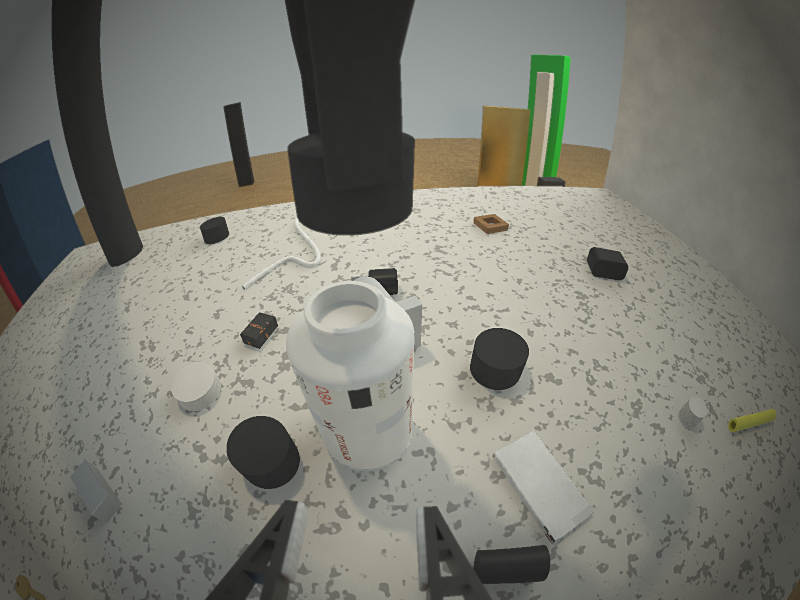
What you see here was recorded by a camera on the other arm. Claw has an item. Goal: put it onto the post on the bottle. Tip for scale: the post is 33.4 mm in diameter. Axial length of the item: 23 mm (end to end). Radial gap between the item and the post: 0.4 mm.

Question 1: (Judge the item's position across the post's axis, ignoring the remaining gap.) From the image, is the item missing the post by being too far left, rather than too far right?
No
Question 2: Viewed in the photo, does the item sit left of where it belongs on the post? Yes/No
No
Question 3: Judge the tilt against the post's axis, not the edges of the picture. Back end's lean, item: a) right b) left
a
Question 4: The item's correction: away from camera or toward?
Toward the camera.
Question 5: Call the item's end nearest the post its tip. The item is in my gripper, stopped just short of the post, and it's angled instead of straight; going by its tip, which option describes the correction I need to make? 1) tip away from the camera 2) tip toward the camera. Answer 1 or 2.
2
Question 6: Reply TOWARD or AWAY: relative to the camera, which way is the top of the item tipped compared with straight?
TOWARD
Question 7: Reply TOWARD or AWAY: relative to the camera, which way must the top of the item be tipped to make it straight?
AWAY
